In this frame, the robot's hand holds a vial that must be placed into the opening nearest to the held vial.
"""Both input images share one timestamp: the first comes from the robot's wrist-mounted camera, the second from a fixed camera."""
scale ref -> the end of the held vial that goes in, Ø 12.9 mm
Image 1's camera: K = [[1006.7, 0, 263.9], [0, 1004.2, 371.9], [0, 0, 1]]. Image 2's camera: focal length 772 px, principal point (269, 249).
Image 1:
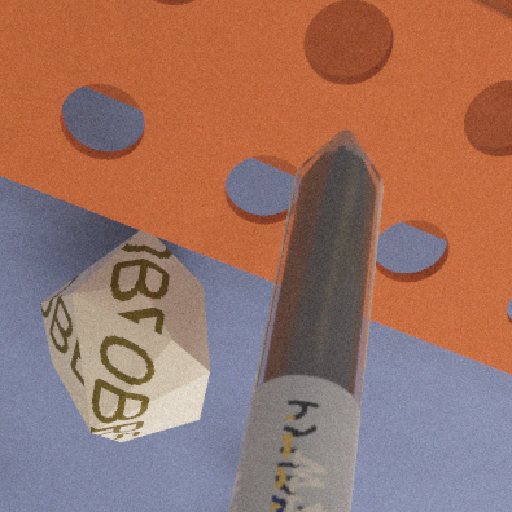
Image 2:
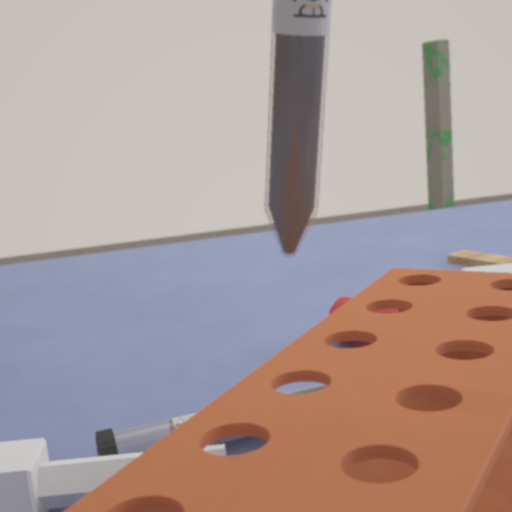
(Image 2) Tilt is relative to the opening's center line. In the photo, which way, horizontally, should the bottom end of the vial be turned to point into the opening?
Right

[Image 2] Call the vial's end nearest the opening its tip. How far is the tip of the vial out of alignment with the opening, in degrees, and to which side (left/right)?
7.1 degrees, left

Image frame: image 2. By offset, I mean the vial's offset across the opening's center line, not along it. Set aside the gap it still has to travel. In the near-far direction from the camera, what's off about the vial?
It's too near the camera.

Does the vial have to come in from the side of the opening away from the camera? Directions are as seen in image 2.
No

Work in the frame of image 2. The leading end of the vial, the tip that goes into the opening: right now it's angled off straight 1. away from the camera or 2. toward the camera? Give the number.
1

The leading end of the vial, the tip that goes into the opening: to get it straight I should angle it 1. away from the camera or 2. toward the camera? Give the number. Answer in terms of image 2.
2
